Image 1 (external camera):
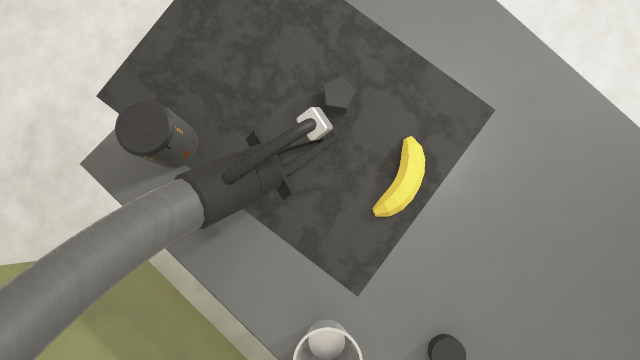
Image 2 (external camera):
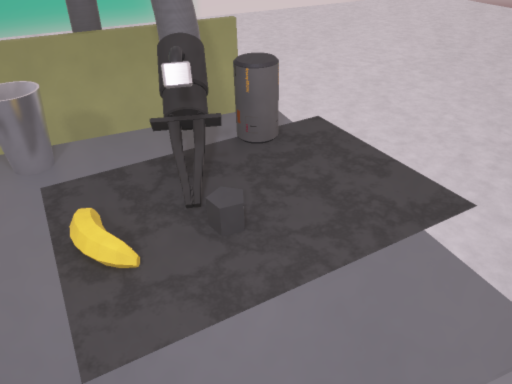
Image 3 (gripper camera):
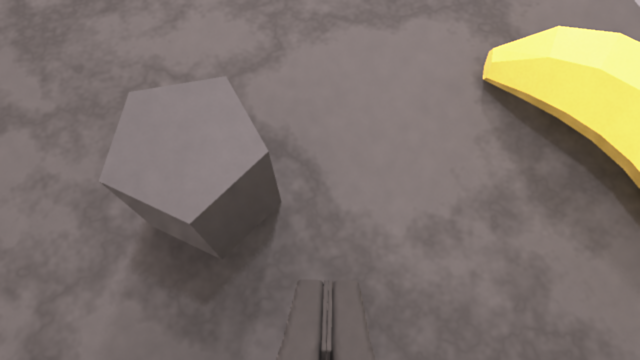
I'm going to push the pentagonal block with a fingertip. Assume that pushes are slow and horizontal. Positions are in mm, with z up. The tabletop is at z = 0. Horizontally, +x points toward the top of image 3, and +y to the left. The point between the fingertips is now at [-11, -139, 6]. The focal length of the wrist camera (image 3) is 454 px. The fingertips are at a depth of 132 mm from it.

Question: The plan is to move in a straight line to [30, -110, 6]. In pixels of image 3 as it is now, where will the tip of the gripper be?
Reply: [236, 169]

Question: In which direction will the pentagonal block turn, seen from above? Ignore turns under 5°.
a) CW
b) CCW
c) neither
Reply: b
